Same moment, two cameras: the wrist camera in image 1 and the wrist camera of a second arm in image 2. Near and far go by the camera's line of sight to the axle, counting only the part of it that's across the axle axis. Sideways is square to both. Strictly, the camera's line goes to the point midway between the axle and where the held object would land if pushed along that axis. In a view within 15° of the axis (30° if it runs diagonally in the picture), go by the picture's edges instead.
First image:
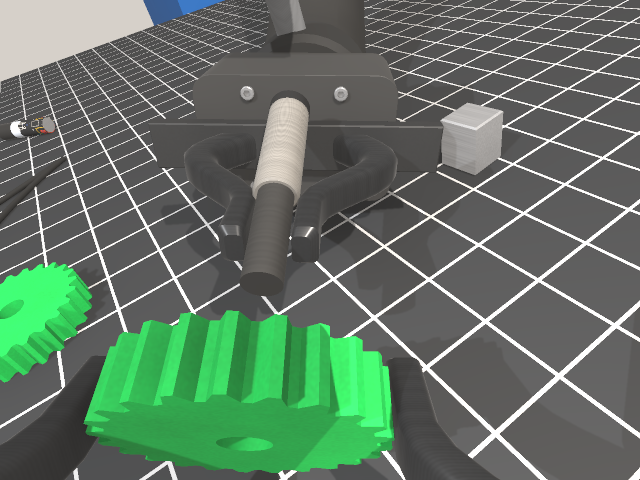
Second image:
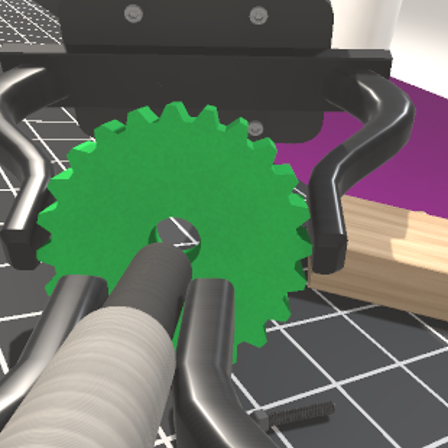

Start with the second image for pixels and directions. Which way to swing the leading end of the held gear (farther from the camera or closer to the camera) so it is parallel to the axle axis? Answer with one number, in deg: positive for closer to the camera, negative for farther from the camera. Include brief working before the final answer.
Leading end at (174, 243)
10 mm back along its center line: (179, 230)
If it were straight, that would be at (181, 229)
The difference has a component of 1.4 px farther from the camera
At about 4.53 px/mm, that's 1.4 / 4.53 = 0.3 mm
Its back end leans asin(0.3 / 10) = 2° that way, so its leading end points closer to the camera
=> -2

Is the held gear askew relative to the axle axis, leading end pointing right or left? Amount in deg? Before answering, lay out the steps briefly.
Leading end at (174, 243)
10 mm back along its center line: (179, 230)
If it were straight, that would be at (181, 229)
The difference has a component of 1.0 px left
At about 4.66 px/mm, that's 1.0 / 4.66 = 0.2 mm
Its back end leans asin(0.2 / 10) = 1° that way, so its leading end points right
=> 1 degree right

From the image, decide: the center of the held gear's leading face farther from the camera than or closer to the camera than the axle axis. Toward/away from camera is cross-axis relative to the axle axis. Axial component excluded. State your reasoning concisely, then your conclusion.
The second image: leading end at (174, 243), axle at (161, 272)
The first image: leading end at (252, 376), axle at (261, 284)
Let g be the gap along the axis, d the offset away from the second image's camera, and s the offset to the right in the second image
s ≈ -0.1 mm
In the second image it looks 6.1 mm out along the axis: 0.37 g - 0.93 d = 6.1
In the first image it looks 18.6 mm out along the axis: 0.84 g + 0.43 d + 0.32 s = 18.6
Solving: g = 21.2 mm, d = 1.9 mm
=> Farther
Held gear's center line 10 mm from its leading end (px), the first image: (246, 428)
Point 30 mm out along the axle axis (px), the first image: (239, 419)
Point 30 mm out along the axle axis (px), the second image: (184, 223)
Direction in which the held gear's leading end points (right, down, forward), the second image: [0.01, 0.09, -1.00]
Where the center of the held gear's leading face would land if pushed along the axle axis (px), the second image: (156, 282)
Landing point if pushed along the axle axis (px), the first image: (266, 288)

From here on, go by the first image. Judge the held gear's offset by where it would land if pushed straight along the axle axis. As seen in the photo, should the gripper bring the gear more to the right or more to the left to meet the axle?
It should bring it more to the left.

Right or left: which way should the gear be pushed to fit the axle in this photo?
It should be pushed to the left.
